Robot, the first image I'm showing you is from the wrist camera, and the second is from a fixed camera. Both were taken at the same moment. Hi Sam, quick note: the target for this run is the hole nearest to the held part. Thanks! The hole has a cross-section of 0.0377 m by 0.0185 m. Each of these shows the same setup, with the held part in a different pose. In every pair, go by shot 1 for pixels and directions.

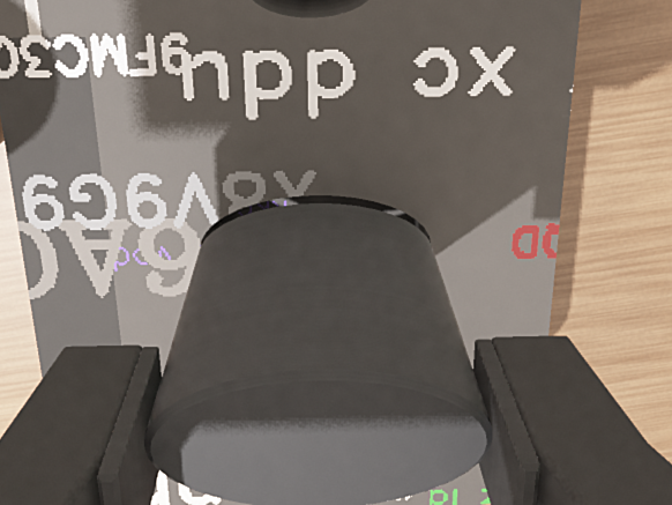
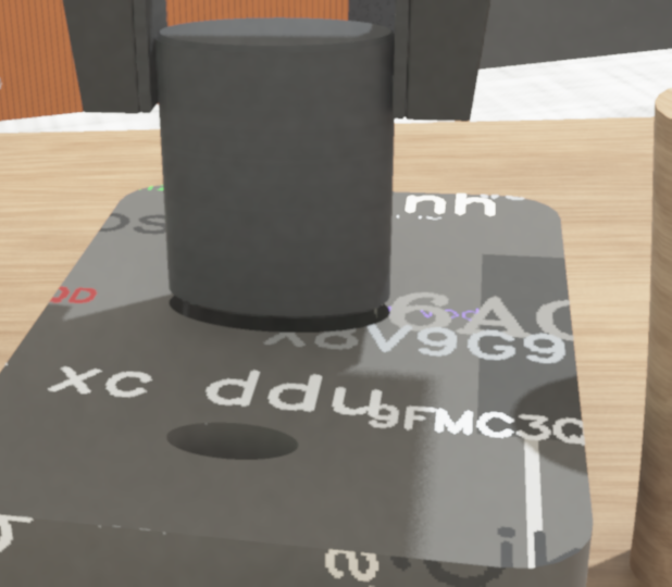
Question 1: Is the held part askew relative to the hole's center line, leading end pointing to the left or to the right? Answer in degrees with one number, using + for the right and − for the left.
0
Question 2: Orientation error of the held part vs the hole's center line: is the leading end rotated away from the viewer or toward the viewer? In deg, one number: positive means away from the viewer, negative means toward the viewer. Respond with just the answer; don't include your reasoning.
0
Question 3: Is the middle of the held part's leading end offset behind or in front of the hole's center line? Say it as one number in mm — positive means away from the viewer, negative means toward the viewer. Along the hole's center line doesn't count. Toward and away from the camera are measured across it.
0.0
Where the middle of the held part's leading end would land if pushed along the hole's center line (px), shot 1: (315, 247)

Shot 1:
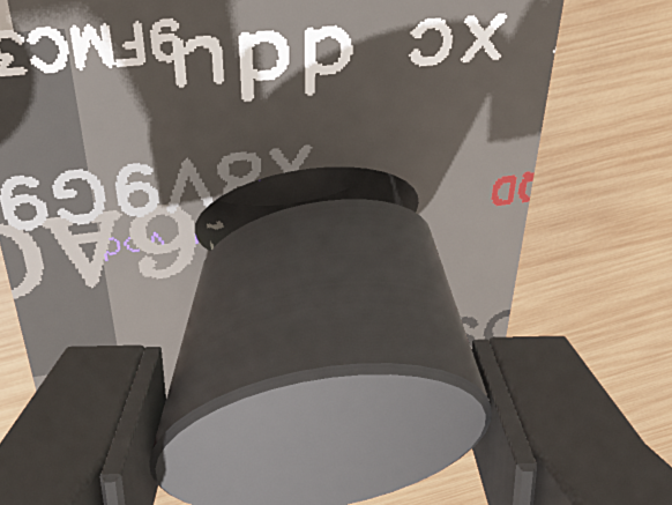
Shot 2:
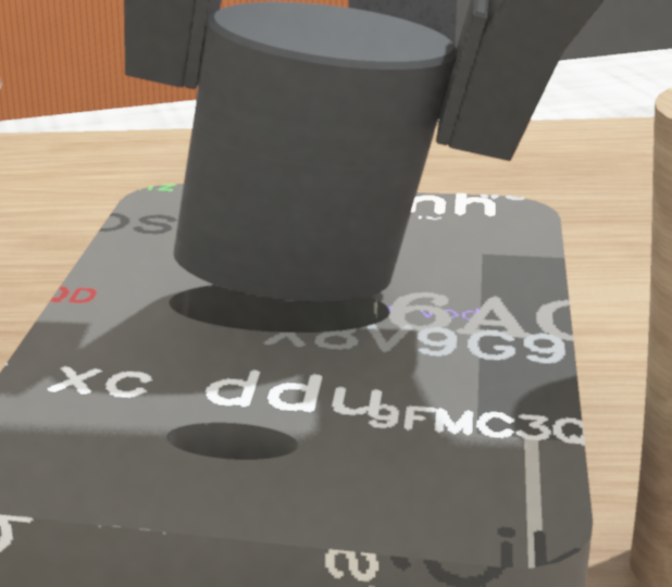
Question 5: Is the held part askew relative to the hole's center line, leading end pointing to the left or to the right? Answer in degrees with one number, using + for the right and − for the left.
9
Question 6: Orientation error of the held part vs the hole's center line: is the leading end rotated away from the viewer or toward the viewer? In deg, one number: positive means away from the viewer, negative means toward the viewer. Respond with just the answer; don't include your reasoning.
14
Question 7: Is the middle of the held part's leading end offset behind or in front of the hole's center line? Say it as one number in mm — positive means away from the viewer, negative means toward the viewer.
3.4
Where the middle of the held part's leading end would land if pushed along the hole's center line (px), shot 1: (308, 234)

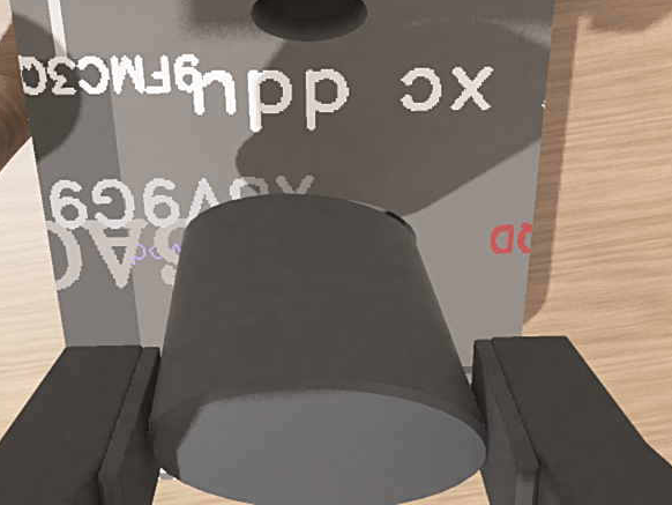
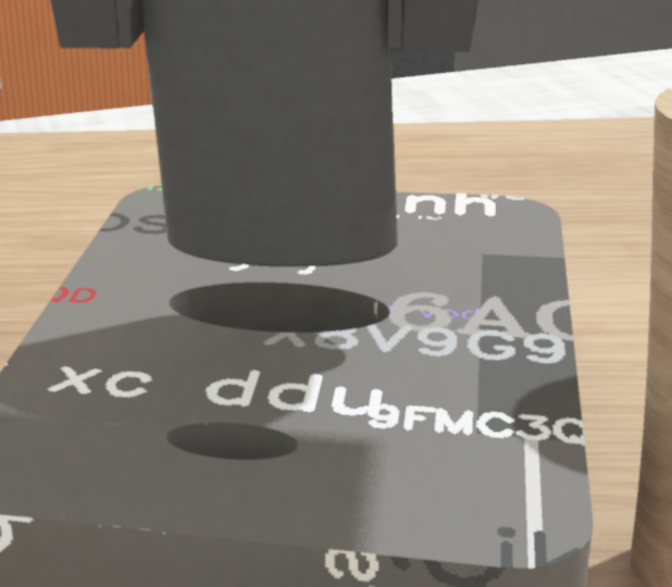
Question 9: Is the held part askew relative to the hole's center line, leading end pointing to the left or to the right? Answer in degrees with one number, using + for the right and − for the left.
-3
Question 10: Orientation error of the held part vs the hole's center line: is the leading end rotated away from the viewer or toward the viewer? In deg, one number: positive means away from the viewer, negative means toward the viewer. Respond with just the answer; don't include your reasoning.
-1
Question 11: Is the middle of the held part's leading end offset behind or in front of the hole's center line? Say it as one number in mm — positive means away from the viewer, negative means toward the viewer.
-8.3
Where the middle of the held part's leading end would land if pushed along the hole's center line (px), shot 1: (302, 202)

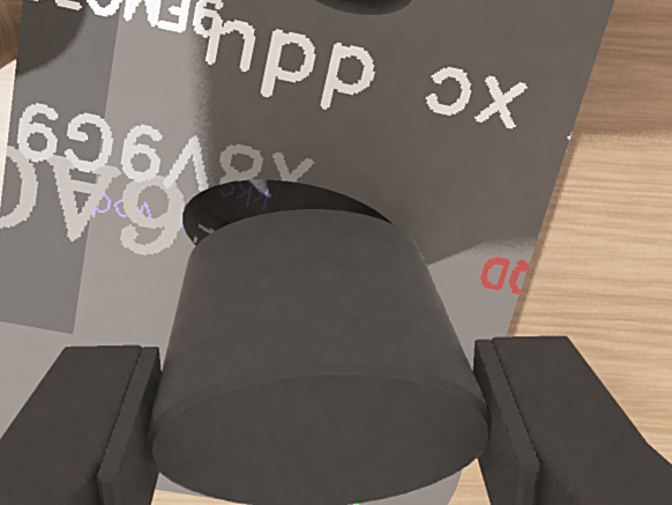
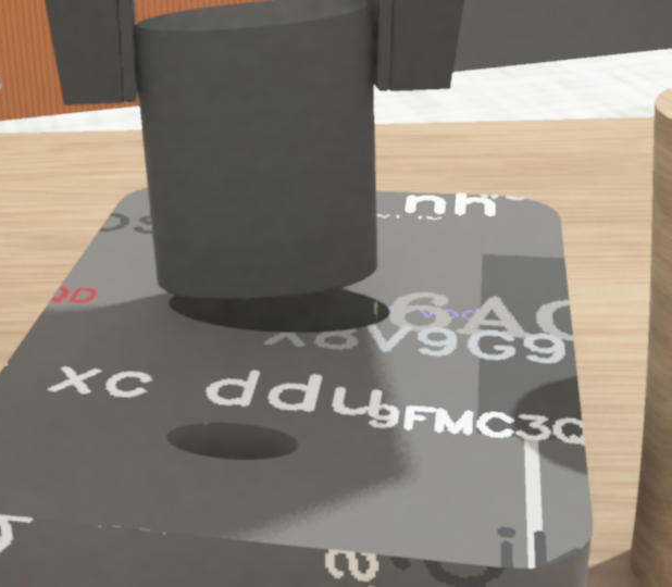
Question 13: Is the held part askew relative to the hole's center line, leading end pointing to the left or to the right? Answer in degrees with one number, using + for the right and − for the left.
-2
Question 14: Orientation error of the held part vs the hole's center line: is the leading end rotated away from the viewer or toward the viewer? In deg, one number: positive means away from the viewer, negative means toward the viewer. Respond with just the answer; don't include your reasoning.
-1
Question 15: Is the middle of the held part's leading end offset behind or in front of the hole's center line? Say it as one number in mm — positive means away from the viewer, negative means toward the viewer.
2.4
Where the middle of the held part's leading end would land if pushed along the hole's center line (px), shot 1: (304, 249)

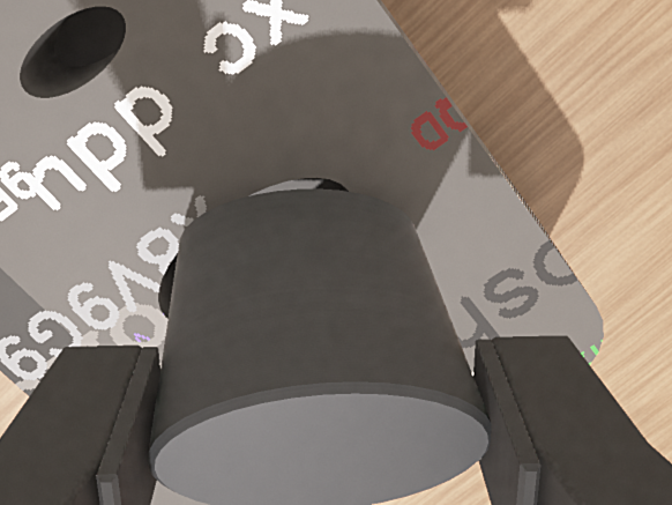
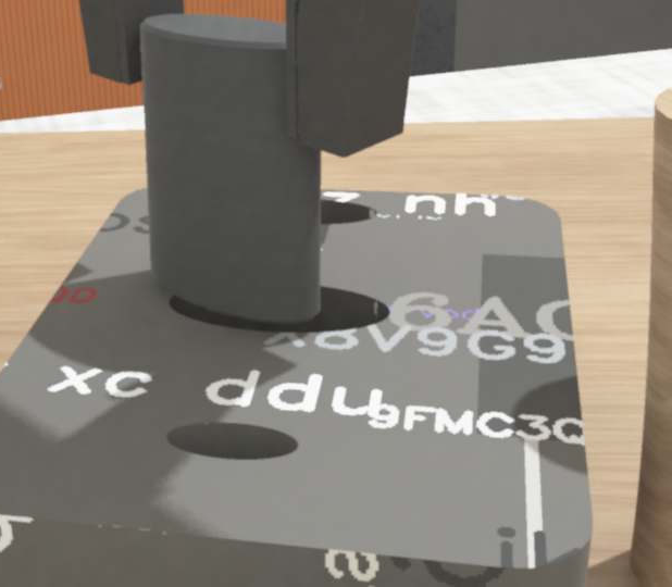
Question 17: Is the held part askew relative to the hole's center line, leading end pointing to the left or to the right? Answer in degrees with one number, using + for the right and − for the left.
-3
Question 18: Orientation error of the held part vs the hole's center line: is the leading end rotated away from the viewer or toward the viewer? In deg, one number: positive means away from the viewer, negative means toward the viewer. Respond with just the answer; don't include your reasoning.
-3
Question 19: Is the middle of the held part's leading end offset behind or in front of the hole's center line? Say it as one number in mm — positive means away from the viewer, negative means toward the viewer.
-4.2
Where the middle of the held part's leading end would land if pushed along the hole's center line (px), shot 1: (298, 233)

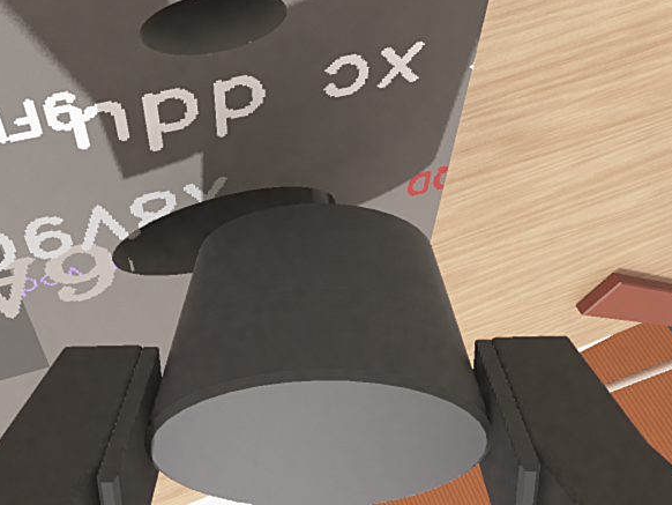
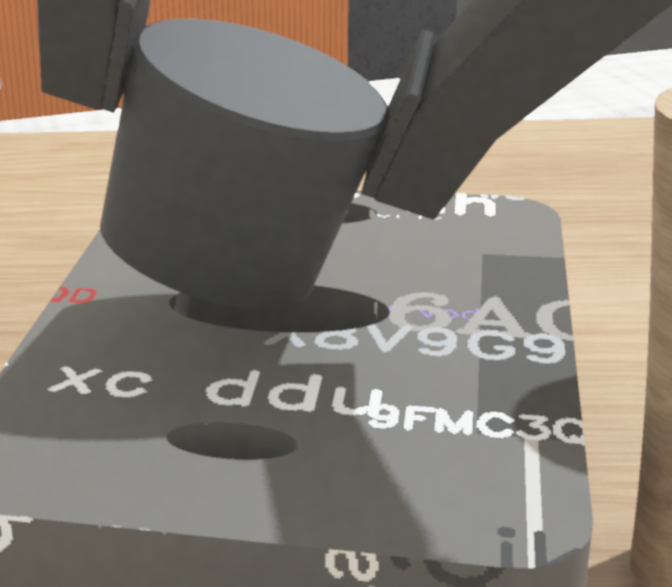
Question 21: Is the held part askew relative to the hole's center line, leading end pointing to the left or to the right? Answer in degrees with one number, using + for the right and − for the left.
12
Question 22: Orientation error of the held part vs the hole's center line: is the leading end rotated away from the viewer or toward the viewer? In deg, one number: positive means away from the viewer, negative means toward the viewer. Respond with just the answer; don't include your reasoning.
31
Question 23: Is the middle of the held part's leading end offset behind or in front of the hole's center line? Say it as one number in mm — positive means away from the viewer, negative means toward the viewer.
2.3
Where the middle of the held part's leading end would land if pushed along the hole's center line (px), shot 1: (298, 213)
